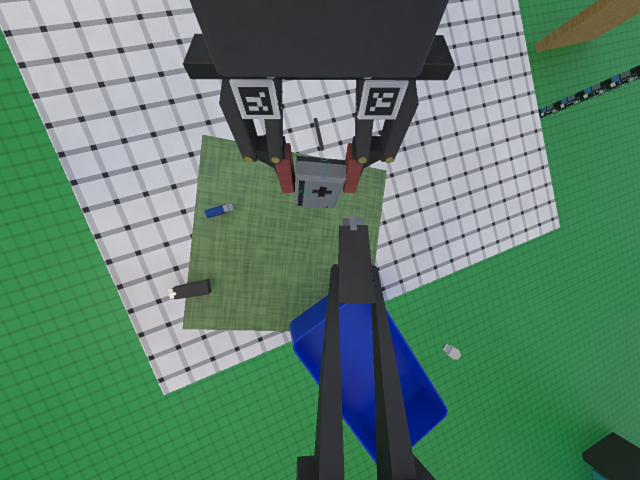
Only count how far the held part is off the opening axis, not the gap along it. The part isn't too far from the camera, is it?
No, it isn't.

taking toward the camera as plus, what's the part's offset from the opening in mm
+11 mm

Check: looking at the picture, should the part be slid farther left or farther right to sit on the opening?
Farther left

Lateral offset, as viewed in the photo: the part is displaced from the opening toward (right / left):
Right

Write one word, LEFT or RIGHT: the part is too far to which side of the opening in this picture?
RIGHT

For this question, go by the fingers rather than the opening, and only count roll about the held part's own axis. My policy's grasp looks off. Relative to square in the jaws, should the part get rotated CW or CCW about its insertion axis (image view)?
CW

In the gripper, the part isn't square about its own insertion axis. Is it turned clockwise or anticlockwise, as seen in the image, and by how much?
anticlockwise, 10.2°

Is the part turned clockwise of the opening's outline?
No.

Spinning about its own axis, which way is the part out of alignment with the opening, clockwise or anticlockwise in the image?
It's out anticlockwise.
